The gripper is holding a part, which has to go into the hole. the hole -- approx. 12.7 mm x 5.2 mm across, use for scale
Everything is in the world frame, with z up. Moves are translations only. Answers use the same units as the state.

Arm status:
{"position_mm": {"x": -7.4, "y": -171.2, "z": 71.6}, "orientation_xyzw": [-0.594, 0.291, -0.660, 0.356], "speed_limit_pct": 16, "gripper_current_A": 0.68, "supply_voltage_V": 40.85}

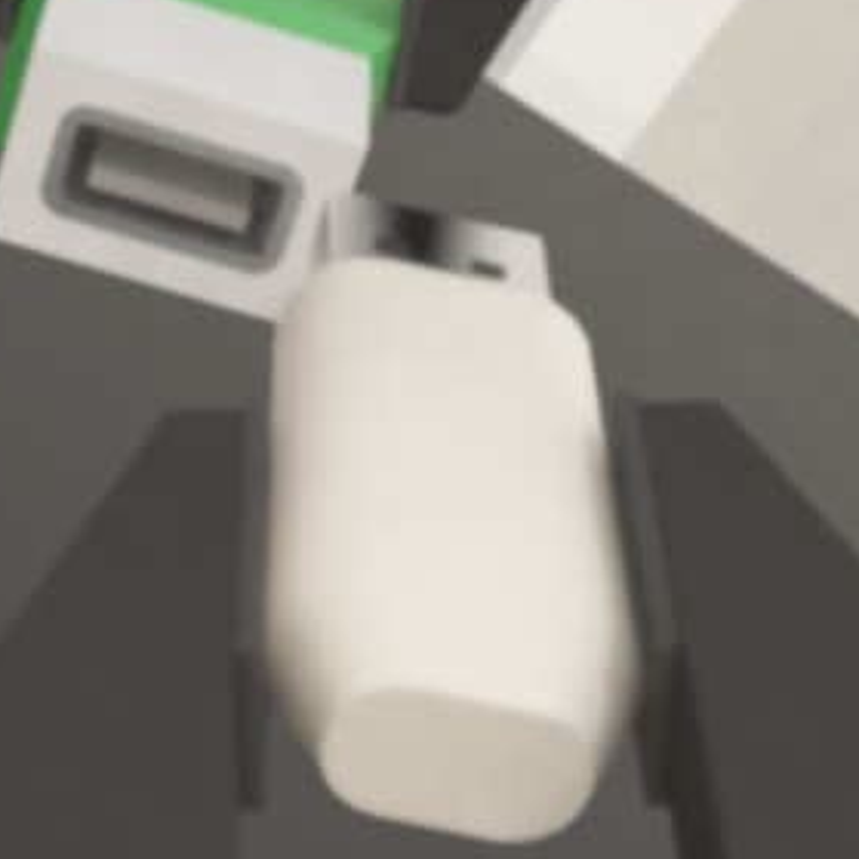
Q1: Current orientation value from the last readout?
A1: [-0.594, 0.291, -0.660, 0.356]
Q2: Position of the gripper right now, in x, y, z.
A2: {"x": -7.4, "y": -171.2, "z": 71.6}
